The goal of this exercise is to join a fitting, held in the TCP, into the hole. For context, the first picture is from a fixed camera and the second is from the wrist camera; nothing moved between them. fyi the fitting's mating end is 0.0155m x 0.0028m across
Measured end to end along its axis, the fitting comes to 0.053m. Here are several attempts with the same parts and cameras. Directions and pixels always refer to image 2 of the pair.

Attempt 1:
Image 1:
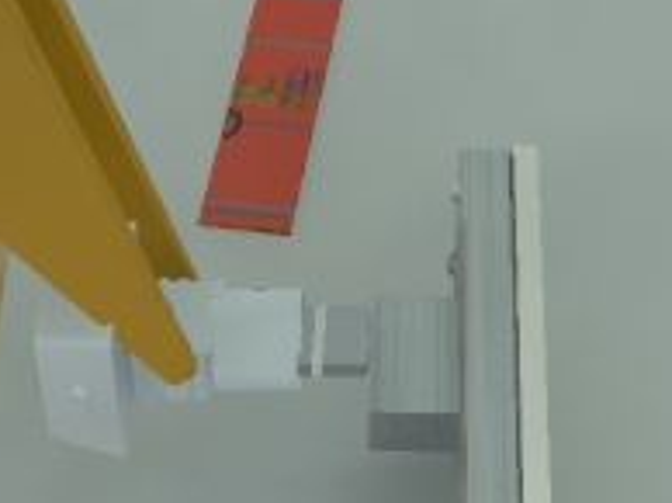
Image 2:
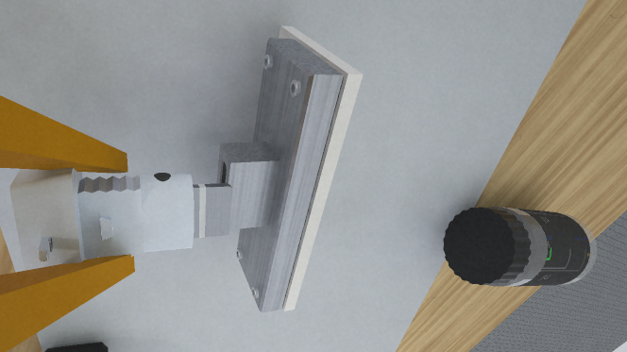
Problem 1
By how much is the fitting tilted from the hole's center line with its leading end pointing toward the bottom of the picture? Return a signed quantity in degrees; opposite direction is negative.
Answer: 1

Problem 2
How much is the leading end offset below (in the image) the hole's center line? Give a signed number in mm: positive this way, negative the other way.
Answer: 6.6

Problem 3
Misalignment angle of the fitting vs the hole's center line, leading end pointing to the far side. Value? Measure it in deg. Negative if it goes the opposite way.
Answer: -1

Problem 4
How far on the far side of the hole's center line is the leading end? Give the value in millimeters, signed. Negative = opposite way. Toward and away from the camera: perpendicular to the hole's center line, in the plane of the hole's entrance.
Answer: -7.8

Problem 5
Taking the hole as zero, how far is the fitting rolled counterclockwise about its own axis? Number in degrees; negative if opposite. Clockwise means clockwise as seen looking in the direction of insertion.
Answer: 13

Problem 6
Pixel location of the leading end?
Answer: (229, 209)

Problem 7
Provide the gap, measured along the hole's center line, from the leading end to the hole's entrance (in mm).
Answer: 0.3

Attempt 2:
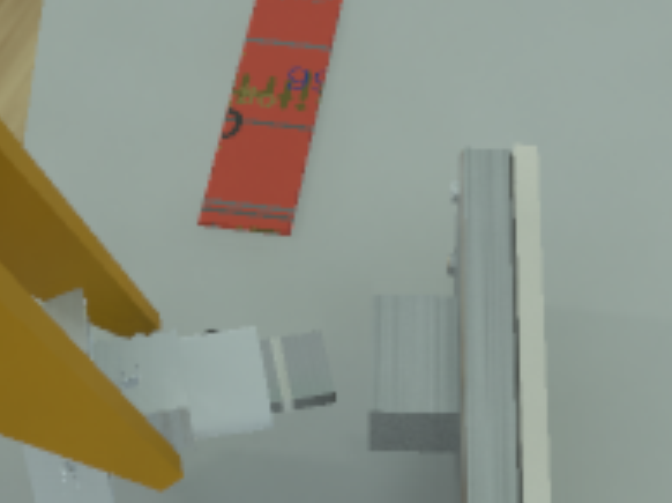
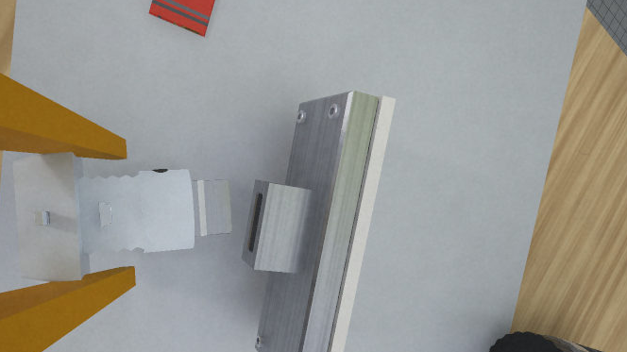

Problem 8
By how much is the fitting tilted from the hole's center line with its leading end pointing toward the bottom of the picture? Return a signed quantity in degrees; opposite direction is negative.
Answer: -11

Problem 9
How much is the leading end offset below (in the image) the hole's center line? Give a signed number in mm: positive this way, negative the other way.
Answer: -3.8

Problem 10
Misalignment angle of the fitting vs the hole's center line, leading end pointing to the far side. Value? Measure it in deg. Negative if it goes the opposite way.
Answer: -2

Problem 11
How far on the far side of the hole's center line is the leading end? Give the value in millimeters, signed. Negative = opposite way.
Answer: 2.8

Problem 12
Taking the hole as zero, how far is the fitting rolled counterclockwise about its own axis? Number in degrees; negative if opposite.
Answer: 9

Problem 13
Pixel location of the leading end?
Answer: (229, 206)

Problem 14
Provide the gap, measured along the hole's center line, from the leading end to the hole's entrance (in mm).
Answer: 7.4

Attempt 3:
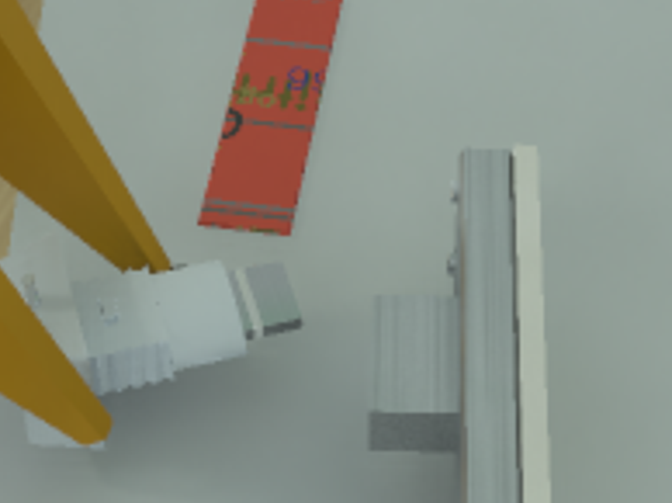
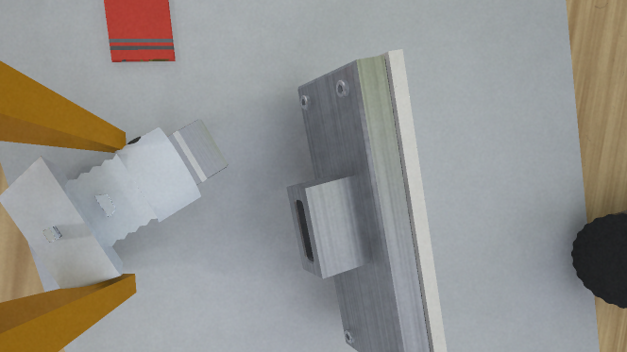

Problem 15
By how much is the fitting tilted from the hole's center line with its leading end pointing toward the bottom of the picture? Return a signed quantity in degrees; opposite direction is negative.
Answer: -17

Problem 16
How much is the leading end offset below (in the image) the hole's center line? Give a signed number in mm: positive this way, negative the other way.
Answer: -30.2

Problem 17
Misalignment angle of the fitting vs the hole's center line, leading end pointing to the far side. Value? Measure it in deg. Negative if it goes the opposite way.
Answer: -1

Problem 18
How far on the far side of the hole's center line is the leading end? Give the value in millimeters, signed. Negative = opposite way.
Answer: 12.1

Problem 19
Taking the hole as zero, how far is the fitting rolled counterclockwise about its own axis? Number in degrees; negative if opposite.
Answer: 5

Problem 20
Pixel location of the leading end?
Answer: (213, 142)

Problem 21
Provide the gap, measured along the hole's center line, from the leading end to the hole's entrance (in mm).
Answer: 15.3

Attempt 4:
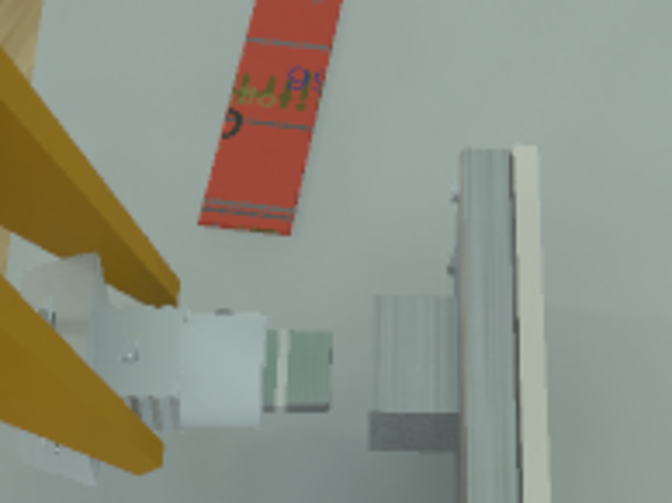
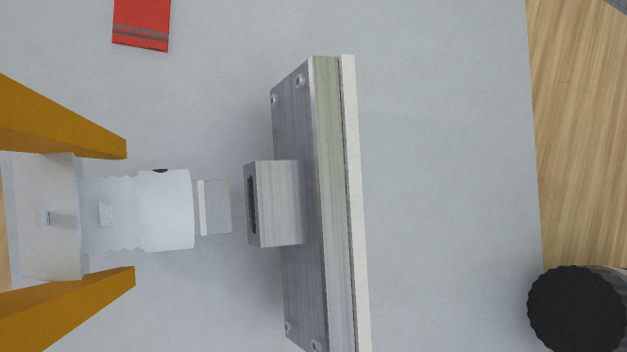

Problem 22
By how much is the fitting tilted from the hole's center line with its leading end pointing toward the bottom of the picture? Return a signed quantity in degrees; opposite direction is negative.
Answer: 0

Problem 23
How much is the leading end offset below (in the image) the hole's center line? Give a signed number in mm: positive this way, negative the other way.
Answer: 0.0

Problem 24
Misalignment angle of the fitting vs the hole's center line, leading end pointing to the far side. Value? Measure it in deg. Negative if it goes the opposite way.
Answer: 0

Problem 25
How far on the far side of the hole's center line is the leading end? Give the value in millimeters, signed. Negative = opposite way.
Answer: 0.0

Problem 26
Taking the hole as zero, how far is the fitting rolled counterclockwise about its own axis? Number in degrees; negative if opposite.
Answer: 0

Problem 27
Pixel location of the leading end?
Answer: (229, 206)

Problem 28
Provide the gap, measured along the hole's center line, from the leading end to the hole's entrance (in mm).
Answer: 6.8

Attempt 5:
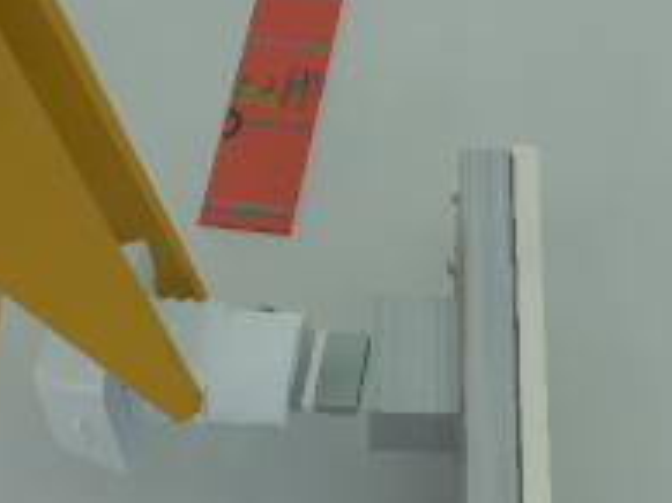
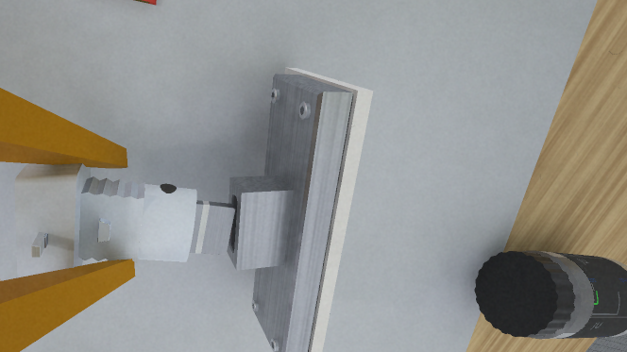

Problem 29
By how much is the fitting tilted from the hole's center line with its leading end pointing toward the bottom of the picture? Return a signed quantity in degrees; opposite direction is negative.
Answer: 9

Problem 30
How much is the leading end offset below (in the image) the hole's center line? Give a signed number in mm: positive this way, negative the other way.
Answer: 1.6

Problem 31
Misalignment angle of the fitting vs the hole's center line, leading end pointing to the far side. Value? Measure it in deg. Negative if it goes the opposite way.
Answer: -1

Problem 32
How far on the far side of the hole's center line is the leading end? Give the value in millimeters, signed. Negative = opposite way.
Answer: -0.4

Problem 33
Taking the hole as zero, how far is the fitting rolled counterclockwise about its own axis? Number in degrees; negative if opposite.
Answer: -1

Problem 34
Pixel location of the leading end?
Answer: (229, 229)

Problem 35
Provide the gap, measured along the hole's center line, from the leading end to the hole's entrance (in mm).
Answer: 1.2
